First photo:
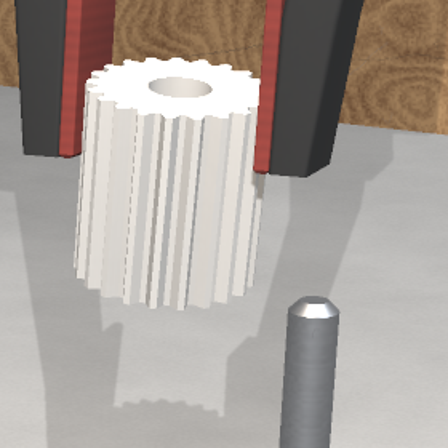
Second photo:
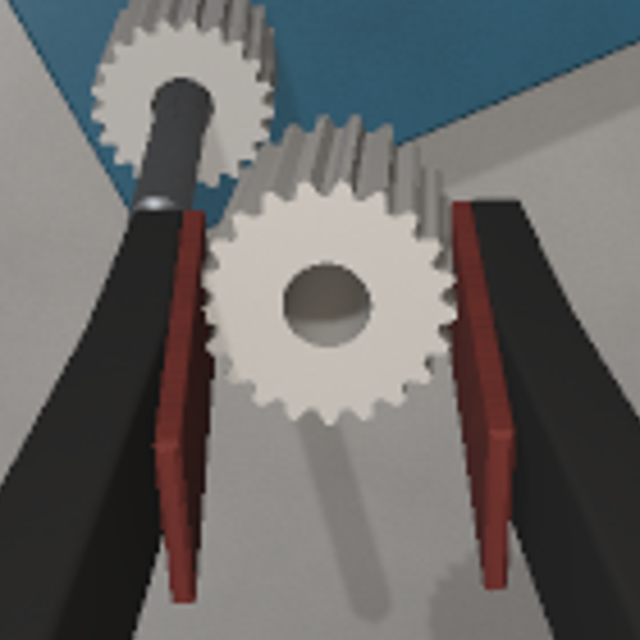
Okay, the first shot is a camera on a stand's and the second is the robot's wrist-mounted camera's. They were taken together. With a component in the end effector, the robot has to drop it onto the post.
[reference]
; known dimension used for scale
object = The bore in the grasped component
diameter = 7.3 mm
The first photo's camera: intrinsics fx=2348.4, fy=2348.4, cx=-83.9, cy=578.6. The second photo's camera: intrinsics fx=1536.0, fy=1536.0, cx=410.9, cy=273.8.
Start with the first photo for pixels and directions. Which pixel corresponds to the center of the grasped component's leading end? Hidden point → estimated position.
(163, 273)

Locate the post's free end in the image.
(314, 300)

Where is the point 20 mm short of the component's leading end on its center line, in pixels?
(178, 108)

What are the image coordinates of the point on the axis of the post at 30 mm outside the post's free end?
(332, 36)

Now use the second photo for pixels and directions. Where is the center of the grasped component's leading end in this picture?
(341, 223)

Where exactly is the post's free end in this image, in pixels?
(156, 231)

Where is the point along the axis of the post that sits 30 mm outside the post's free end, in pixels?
(123, 389)

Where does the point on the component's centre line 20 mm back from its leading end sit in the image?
(328, 295)

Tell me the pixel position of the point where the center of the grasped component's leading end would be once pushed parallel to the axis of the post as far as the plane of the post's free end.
(341, 215)

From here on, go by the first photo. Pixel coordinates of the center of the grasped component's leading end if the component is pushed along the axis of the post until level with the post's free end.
(163, 287)

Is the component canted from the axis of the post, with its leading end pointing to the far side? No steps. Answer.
yes

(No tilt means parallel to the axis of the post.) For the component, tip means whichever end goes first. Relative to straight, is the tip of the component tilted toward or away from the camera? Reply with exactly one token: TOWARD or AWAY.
AWAY

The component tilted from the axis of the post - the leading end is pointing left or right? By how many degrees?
left, 3 deg

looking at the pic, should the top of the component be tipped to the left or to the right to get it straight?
left

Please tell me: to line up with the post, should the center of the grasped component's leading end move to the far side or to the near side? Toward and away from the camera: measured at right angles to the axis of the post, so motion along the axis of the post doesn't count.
near side

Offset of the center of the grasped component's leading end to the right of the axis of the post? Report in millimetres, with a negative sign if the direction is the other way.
-17

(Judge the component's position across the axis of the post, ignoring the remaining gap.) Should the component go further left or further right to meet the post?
right
